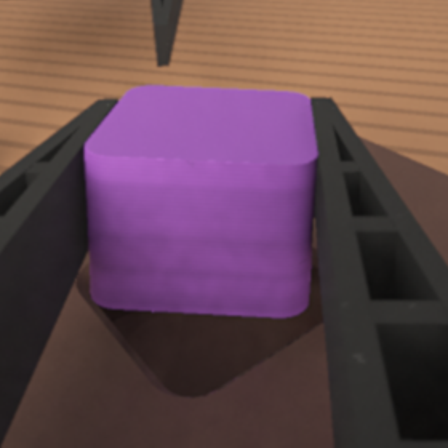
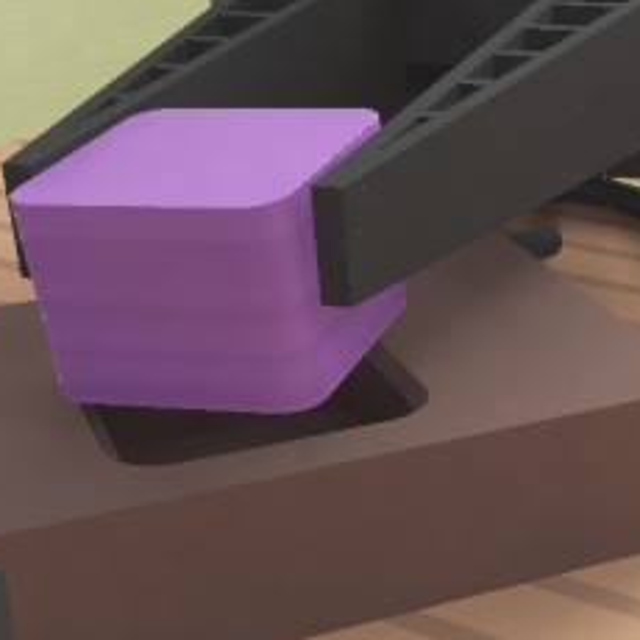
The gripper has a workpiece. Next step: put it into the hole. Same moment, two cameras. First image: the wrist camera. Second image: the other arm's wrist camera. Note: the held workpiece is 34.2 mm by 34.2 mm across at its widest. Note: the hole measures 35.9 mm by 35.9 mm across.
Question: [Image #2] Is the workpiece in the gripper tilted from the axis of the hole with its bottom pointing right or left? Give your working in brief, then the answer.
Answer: Bottom at [241, 344]
20 mm back along its center line: [209, 191]
If it were straight, that would be at [223, 188]
The difference has a component of 14.2 px left
At about 8.61 px/mm, that's 14.2 / 8.61 = 1.6 mm
Its top leans asin(1.6 / 20) = 5° that way, so its bottom points right
So: right

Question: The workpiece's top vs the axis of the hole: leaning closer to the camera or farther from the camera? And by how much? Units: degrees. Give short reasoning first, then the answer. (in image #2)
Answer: Bottom at [241, 344]
20 mm back along its center line: [209, 191]
If it were straight, that would be at [223, 188]
The difference has a component of 1.8 px closer to the camera
At about 2.37 px/mm, that's 1.8 / 2.37 = 0.8 mm
Its top leans asin(0.8 / 20) = 2° that way, so its bottom points farther from the camera
So: closer, 2 deg

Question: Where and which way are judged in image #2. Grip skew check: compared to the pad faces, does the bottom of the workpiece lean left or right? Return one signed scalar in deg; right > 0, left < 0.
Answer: +3

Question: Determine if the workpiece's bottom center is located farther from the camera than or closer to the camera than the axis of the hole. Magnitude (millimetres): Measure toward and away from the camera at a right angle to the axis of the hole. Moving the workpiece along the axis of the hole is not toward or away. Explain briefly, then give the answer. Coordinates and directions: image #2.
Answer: Image #2: bottom at [241, 344], hole at [243, 381]
Image #1: bottom at [208, 250], hole at [214, 280]
Let g be the gap along the axis, d the offset away from image #2's camera, and s the offset to the right in image #2
s ≈ 0.3 mm
In image #2 it looks 4.5 mm out along the axis: 0.92 g + 0.39 d = 4.5
In image #1 it looks 5.0 mm out along the axis: 0.79 g - 0.58 d - 0.22 s = 5.0
Solving: g = 5.4 mm, d = -1.3 mm
So: closer, 1.3 mm

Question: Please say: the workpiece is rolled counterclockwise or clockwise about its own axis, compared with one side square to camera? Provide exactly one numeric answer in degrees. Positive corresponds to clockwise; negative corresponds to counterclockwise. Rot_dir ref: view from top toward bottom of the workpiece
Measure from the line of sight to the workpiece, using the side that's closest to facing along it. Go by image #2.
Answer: +30

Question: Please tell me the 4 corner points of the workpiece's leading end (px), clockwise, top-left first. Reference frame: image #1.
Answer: [134, 200], [302, 208], [310, 319], [82, 307]

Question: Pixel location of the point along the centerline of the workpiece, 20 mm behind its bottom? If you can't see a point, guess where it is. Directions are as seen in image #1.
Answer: [210, 145]

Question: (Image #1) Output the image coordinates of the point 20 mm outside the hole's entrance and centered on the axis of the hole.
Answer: [209, 180]

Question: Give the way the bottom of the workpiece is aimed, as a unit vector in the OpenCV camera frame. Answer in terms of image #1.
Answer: [-0.03, 0.97, 0.26]

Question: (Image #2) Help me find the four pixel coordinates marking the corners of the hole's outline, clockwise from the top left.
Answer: [73, 357], [335, 312], [426, 406], [129, 465]

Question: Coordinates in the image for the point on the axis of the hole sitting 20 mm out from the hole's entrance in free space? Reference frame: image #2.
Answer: [225, 229]

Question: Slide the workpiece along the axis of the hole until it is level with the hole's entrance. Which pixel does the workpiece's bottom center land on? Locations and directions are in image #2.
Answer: [246, 384]

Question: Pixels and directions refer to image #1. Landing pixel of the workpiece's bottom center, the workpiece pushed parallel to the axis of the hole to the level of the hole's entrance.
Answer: [210, 276]
